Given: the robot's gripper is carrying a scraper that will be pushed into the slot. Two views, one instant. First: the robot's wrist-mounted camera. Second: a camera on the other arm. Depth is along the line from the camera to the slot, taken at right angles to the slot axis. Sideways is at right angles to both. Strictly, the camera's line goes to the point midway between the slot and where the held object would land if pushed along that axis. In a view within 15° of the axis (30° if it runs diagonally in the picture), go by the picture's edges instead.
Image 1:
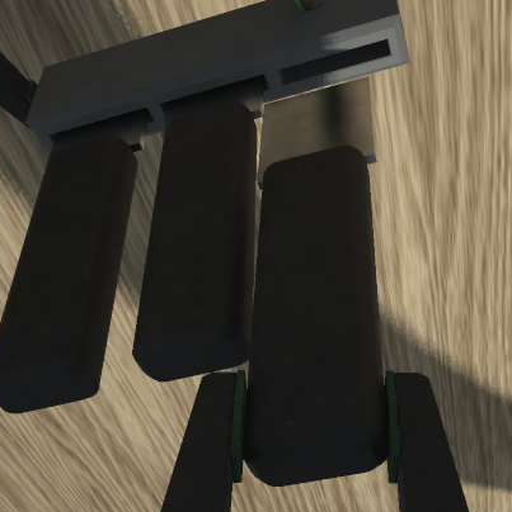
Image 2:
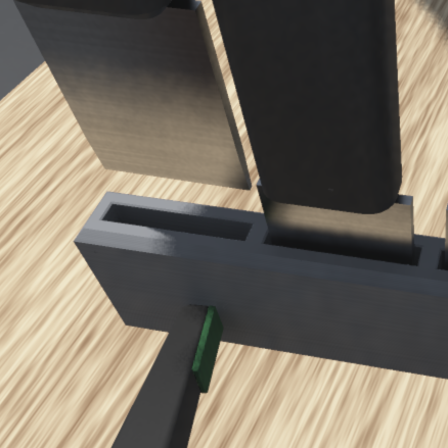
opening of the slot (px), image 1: (333, 63)
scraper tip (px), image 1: (316, 92)
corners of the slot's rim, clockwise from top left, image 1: (277, 70), (387, 39), (391, 55), (282, 86)
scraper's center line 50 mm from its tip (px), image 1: (316, 213)
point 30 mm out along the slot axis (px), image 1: (339, 128)
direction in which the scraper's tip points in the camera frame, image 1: [0.00, -0.73, 0.68]
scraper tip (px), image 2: (177, 177)
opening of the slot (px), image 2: (176, 220)
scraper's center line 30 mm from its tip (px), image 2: (116, 27)
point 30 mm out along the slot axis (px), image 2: (121, 91)
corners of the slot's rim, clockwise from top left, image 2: (111, 202), (252, 222), (244, 240), (100, 219)
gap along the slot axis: 13.2 mm
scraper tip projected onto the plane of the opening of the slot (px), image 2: (197, 227)
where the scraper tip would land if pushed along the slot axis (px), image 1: (315, 65)
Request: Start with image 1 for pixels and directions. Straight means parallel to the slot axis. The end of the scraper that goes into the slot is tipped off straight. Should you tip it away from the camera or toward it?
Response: toward
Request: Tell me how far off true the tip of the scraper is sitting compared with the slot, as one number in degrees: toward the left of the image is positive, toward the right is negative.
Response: -2°
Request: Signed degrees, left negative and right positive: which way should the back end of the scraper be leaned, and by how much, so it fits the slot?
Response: +2°
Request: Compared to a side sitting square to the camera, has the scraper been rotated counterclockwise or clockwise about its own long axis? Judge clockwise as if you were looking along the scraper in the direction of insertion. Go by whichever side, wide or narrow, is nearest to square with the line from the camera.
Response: counterclockwise
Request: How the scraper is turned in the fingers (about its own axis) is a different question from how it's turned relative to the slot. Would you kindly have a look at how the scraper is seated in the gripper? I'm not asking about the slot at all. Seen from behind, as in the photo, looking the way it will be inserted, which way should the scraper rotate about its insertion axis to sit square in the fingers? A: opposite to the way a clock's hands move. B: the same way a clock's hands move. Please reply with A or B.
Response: B
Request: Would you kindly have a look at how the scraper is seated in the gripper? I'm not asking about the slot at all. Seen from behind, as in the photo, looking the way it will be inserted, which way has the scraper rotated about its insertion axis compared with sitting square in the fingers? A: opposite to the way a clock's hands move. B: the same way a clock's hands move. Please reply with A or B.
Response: A
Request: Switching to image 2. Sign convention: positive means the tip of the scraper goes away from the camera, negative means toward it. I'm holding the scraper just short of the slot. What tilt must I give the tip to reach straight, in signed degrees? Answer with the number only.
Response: -3
